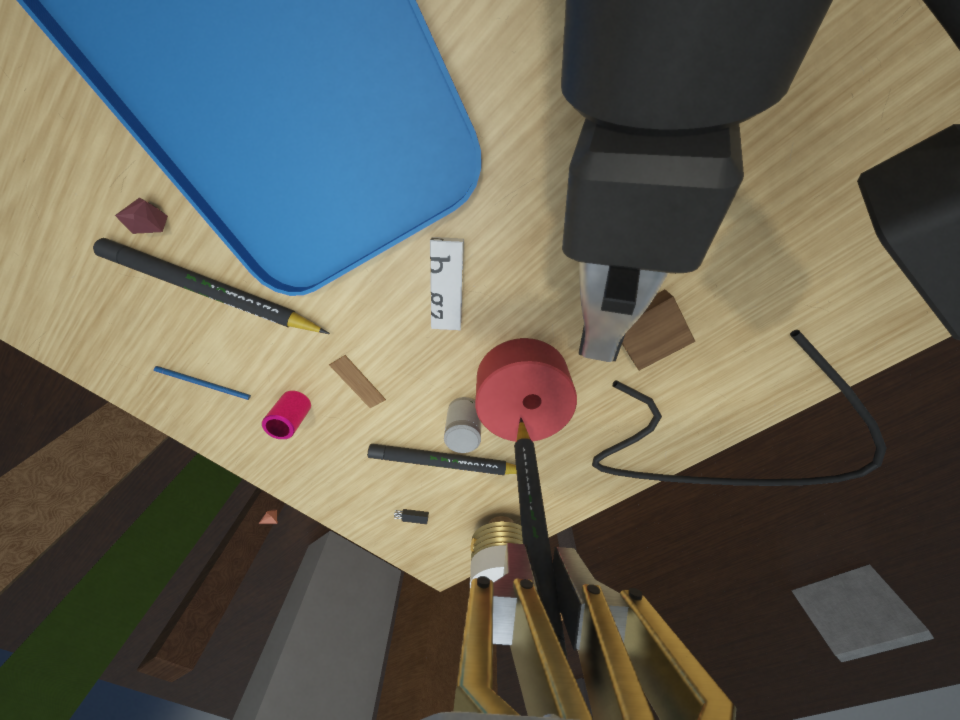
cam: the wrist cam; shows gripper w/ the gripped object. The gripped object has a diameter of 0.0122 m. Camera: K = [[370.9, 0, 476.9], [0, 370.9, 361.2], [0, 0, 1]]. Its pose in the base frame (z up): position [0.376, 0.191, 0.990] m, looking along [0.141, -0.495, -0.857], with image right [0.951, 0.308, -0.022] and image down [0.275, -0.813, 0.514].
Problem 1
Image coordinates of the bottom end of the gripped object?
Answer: [520, 417]
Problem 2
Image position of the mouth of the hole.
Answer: [532, 401]
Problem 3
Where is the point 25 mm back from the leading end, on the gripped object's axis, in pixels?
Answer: [524, 444]
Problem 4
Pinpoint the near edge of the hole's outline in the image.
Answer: [531, 394]
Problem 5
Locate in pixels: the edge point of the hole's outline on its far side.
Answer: [533, 409]
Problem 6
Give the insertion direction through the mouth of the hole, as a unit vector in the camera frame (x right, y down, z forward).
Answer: [0.02, -0.51, 0.86]
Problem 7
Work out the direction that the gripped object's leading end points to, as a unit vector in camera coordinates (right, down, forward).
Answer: [0.02, -0.51, 0.86]
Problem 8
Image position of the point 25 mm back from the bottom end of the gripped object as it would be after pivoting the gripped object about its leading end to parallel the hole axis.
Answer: [524, 444]
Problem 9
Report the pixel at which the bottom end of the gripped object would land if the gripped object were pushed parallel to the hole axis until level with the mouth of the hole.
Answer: [520, 411]
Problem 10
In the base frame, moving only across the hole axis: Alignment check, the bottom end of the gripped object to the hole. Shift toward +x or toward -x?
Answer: +x
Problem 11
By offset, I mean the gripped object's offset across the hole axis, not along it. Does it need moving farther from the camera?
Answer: No.
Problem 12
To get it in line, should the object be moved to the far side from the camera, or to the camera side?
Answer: To the camera side, 6.5 mm.
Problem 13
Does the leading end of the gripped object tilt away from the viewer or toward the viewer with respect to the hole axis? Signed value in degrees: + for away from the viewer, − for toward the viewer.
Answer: 0
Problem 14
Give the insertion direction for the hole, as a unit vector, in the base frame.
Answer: [0.00, 0.00, -1.00]
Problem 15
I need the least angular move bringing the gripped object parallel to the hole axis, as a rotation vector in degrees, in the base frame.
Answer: [0, 0, 0]
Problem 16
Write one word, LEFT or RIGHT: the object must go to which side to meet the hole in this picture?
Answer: RIGHT
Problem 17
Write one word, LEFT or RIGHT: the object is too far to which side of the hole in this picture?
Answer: LEFT
